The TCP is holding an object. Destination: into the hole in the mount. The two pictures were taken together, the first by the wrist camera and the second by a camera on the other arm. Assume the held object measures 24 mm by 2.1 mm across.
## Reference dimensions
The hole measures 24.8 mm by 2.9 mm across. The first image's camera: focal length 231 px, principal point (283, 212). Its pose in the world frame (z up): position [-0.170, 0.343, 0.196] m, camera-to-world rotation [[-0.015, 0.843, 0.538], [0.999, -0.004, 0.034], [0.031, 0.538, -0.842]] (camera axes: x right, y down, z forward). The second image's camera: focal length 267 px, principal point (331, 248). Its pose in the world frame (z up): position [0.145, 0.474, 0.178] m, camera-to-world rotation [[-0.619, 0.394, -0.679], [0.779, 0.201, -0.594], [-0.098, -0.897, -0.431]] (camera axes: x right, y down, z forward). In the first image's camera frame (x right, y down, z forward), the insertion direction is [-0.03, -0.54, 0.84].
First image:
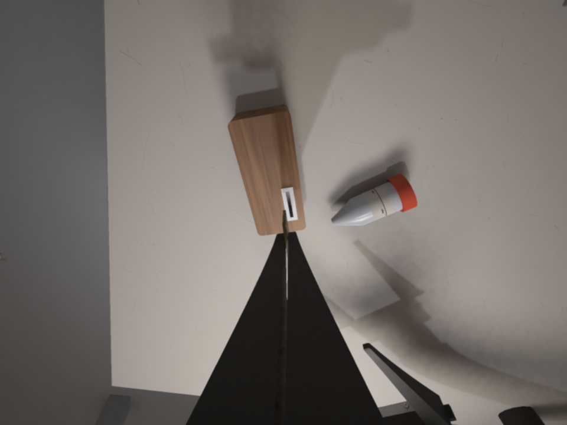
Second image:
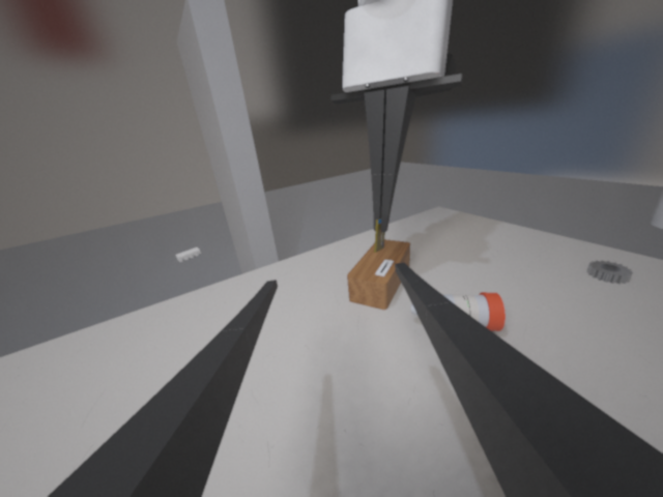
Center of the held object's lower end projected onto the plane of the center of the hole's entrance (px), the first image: (285, 210)
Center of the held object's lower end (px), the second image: (379, 250)
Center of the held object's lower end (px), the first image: (286, 225)
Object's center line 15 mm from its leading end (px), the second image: (380, 235)

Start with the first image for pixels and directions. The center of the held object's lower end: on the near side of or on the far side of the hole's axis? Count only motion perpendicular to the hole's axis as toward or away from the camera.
Far side
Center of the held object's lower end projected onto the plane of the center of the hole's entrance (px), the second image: (379, 268)
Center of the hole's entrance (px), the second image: (384, 267)
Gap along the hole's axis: 21.2 mm

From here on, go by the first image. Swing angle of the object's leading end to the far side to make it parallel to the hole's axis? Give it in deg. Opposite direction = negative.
-15

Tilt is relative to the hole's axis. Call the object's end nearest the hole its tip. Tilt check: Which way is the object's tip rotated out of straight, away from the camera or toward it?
The tip is rotated 15° away from the camera.
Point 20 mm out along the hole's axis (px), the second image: (384, 250)
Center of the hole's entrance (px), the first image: (289, 204)
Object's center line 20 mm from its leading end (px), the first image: (286, 235)
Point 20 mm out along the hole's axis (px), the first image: (291, 218)

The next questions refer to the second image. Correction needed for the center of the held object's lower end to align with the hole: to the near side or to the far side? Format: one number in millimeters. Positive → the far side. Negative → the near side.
2.8

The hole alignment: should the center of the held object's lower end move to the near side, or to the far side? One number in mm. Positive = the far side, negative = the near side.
2.8
